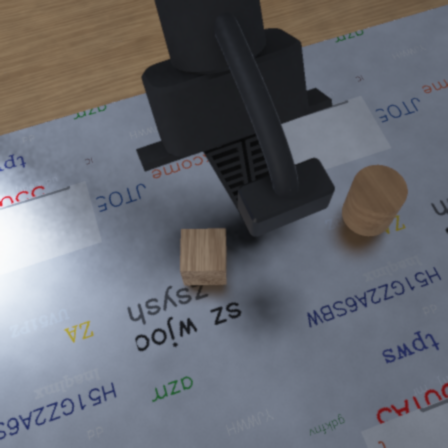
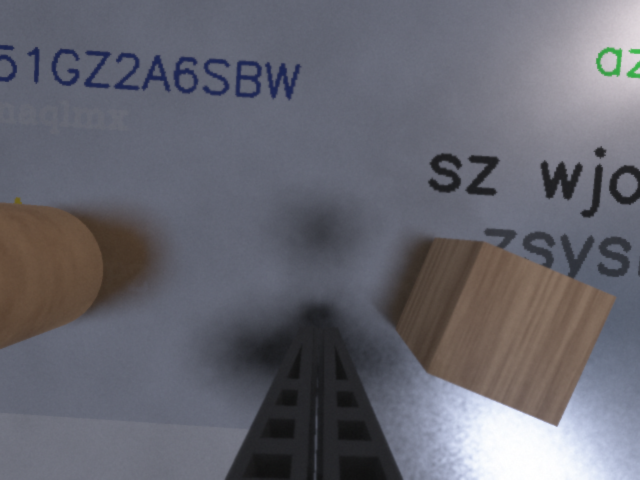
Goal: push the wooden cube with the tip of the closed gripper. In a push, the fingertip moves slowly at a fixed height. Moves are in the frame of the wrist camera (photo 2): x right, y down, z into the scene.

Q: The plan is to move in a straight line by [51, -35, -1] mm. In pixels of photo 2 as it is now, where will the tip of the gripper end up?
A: [498, 218]

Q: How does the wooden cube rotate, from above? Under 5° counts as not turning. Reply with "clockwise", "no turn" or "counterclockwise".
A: clockwise

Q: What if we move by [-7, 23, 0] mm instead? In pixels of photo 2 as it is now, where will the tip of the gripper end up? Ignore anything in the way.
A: [292, 420]

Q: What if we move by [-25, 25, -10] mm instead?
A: [219, 453]
